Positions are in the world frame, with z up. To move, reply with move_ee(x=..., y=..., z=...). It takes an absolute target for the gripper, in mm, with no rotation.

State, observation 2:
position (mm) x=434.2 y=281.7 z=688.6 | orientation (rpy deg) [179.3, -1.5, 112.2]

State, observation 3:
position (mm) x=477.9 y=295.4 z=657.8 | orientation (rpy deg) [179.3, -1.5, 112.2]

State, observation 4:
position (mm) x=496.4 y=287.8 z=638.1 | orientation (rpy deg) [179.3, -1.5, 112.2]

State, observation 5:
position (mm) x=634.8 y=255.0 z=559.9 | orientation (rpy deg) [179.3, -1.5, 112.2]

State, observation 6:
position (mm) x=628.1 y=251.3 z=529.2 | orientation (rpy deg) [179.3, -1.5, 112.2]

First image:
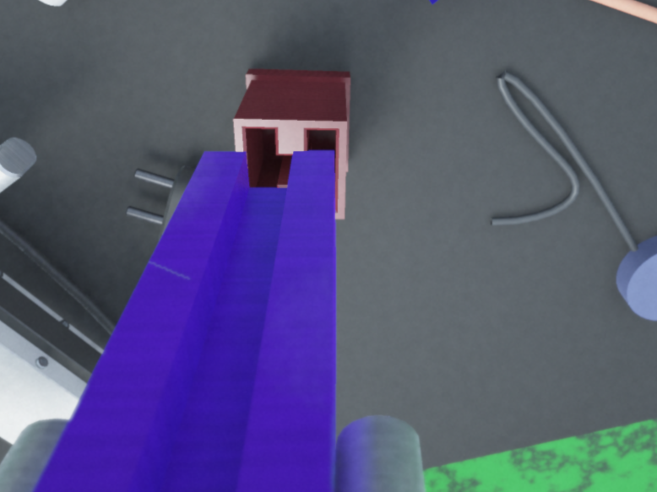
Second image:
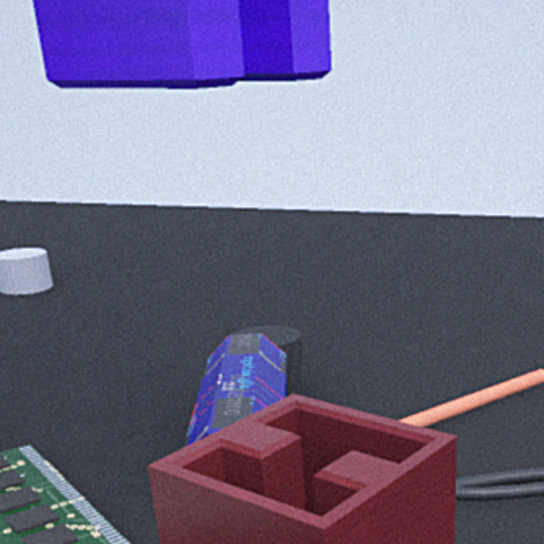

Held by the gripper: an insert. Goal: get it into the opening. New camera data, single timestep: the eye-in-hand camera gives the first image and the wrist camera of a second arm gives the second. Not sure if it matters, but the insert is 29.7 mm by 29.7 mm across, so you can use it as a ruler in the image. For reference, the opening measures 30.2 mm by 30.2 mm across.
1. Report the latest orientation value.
[179.3, -1.5, 112.2]

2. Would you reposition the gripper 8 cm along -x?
move_ee(x=548.1, y=251.3, z=529.2)
